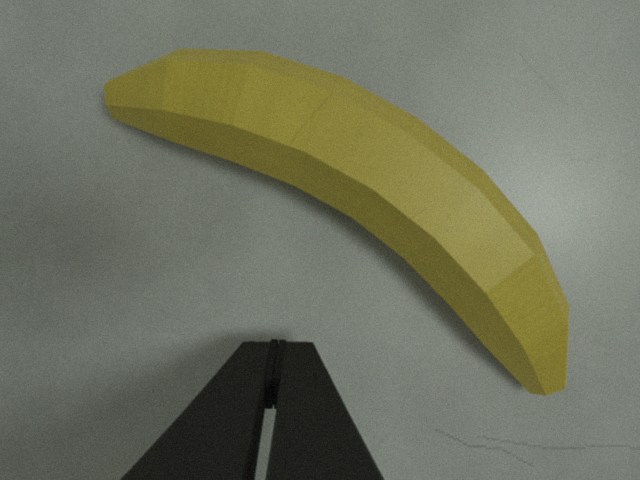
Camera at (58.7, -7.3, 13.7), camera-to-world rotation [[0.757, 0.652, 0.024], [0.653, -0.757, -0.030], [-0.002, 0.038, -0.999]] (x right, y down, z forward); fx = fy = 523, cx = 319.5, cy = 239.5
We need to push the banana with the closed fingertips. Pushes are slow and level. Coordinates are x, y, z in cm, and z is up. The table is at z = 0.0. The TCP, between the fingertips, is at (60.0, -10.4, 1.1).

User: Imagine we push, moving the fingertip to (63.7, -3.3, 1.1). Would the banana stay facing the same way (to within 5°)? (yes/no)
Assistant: no

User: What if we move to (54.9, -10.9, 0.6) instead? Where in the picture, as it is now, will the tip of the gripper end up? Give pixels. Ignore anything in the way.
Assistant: (114, 230)

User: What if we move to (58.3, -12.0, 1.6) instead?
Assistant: (177, 363)

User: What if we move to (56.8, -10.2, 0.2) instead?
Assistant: (194, 259)
